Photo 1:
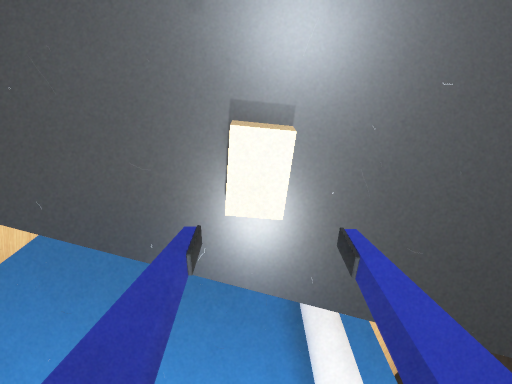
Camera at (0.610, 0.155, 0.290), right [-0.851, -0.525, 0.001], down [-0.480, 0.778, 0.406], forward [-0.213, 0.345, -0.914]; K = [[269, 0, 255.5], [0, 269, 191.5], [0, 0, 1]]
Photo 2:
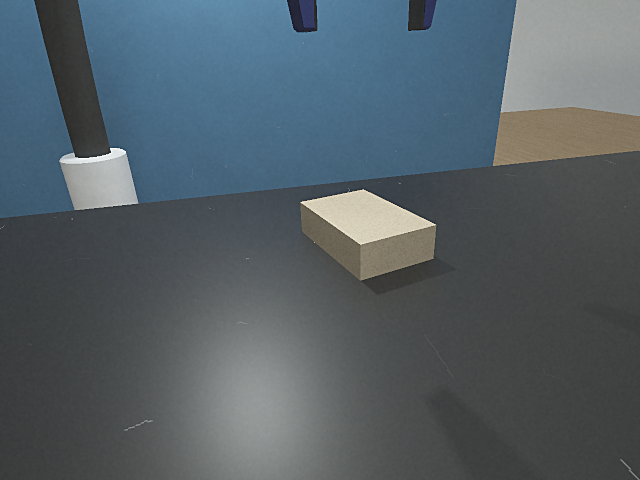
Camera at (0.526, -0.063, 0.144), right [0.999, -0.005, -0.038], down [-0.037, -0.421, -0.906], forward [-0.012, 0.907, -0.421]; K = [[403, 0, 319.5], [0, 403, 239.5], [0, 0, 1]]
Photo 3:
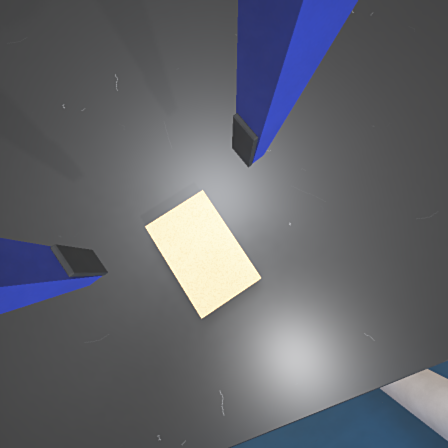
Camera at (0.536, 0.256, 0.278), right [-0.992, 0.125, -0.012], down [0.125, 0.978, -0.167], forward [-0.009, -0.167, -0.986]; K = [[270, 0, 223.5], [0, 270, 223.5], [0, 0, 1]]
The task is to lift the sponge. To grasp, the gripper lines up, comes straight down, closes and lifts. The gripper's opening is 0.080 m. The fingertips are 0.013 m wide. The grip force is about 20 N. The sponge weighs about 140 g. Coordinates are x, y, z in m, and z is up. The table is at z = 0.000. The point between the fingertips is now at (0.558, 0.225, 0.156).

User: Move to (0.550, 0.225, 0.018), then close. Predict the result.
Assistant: A finger hits the sponge on the way in.

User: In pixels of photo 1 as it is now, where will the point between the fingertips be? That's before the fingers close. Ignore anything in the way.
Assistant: (269, 166)

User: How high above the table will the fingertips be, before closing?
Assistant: 0.018 m

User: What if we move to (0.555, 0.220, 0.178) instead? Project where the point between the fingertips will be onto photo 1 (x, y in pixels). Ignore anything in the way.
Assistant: (282, 254)

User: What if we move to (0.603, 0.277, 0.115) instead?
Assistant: (179, 227)

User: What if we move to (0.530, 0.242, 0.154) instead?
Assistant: (291, 271)

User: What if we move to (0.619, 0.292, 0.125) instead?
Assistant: (146, 240)

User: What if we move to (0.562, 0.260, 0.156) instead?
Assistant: (233, 272)

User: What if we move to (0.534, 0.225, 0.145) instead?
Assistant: (299, 242)
